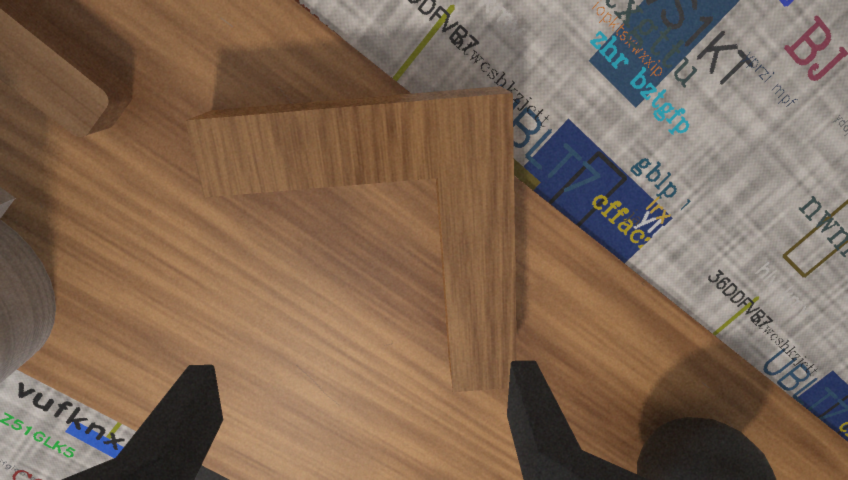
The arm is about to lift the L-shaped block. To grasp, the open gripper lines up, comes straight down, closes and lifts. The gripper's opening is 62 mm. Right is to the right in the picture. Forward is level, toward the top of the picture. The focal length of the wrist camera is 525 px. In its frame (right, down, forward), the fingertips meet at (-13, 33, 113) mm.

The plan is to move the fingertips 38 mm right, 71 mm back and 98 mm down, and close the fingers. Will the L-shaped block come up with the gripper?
Yes.

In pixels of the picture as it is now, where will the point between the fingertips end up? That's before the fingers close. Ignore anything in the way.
(476, 382)

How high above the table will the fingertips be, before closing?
18 mm

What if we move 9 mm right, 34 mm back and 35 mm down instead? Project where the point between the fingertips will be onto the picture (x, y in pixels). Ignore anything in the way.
(408, 409)

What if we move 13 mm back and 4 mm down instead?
(368, 425)

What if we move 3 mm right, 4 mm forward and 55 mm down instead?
(388, 268)

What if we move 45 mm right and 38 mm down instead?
(534, 304)

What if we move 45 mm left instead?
(152, 395)

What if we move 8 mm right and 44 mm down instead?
(404, 295)

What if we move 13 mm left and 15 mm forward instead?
(295, 330)

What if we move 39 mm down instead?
(375, 304)
